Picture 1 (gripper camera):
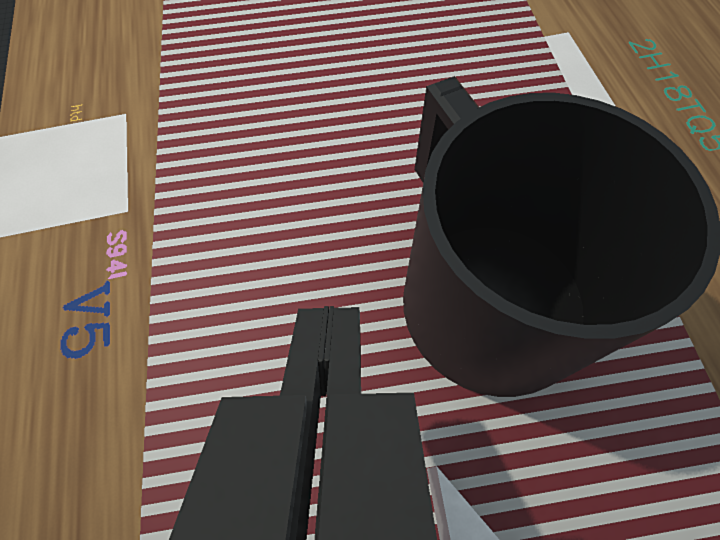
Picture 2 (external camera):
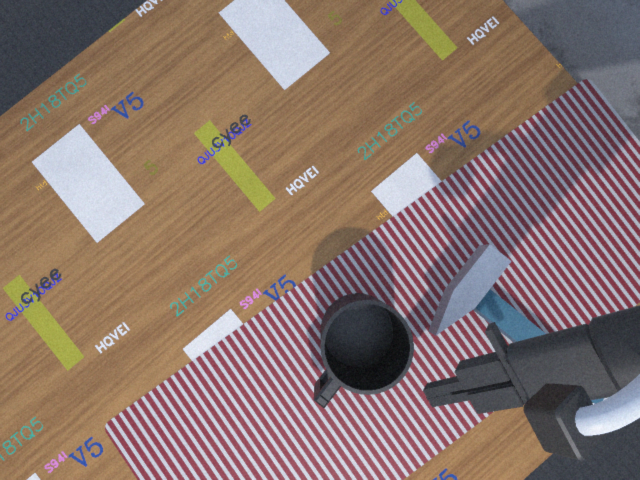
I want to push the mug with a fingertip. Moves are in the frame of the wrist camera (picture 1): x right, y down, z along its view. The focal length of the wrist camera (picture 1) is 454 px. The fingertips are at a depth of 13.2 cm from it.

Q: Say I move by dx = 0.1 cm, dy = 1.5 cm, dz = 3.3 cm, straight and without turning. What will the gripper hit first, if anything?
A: Nothing

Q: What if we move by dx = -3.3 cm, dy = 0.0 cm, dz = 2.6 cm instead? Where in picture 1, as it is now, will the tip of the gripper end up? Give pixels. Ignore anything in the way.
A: [239, 313]

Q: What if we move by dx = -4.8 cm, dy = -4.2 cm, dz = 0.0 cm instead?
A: [166, 178]

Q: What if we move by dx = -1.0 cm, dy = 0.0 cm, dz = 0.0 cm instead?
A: [296, 322]

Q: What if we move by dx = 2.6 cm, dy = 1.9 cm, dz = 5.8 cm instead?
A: [401, 350]

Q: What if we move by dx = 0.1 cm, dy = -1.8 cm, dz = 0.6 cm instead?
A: [335, 259]

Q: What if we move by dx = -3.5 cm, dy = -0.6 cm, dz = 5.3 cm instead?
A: [253, 292]

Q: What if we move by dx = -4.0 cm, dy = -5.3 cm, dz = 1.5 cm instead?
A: [210, 152]

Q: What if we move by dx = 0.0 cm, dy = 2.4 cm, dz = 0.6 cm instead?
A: [331, 398]
